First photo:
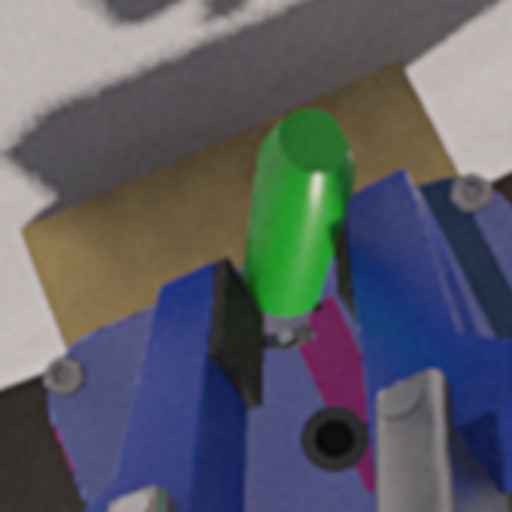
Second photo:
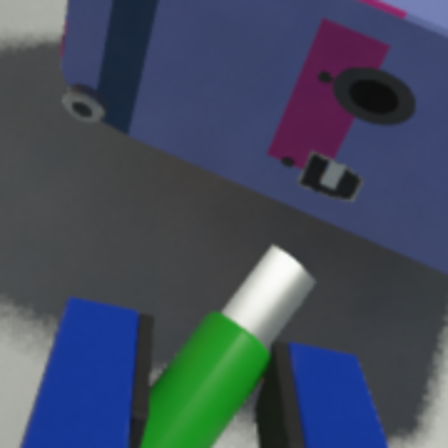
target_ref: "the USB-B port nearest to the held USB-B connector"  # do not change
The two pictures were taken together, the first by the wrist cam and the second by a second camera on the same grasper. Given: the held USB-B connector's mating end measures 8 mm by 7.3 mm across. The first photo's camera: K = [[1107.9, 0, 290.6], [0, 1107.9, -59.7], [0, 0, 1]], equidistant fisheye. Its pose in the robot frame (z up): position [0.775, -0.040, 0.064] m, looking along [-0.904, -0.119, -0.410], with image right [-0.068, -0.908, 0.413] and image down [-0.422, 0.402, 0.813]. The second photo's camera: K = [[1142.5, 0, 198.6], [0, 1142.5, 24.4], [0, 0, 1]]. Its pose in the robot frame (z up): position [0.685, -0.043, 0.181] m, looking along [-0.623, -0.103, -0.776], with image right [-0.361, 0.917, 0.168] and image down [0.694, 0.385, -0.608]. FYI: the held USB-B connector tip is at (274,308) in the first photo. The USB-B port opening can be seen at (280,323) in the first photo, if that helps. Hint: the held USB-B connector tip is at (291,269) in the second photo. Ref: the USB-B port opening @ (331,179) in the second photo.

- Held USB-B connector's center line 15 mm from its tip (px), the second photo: (226,357)
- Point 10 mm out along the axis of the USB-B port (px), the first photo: (275,317)
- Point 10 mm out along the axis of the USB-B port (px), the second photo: (310,235)
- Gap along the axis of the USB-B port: 0.0158 m
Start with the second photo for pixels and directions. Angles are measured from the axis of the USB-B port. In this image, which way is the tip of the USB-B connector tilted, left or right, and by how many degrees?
Right, 15 degrees
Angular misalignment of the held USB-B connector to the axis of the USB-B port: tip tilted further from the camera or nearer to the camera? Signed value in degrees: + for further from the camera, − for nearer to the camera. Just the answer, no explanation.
-9
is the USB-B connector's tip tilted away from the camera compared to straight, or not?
no
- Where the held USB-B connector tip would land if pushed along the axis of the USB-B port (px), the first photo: (282,318)
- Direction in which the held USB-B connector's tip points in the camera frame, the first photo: [-0.09, 0.64, 0.76]
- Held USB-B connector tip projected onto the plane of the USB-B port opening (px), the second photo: (325,179)
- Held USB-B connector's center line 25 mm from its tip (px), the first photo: (290,241)
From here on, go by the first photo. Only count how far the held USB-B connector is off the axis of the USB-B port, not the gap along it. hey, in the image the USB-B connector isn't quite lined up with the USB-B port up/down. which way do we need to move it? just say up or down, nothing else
down
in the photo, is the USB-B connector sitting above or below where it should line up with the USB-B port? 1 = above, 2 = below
1
